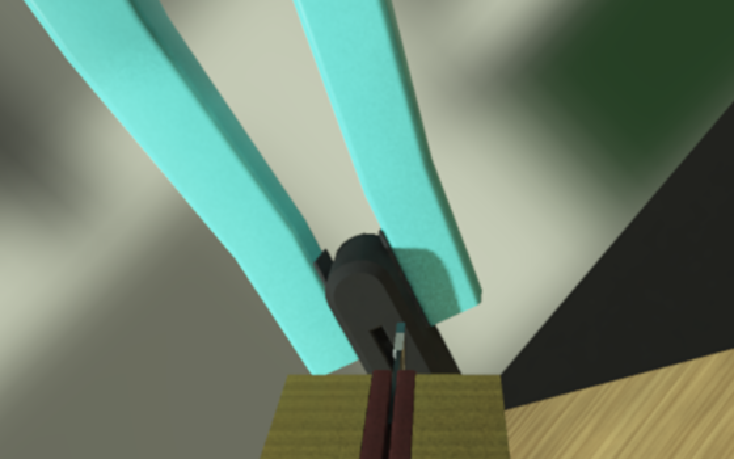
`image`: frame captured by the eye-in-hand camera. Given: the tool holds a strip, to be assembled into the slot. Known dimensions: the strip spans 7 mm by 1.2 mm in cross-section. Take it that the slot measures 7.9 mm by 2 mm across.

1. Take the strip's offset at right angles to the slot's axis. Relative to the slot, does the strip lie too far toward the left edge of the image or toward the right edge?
It lies too far toward the right edge.

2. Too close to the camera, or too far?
Too close.

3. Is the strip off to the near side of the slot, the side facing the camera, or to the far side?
near

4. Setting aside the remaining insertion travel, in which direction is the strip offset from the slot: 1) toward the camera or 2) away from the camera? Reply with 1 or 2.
1

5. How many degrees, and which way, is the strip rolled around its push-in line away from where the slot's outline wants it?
26° clockwise.

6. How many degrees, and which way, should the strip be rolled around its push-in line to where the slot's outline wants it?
26° counterclockwise.

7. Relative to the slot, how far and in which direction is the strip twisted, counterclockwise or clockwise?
It's twisted 26° clockwise.
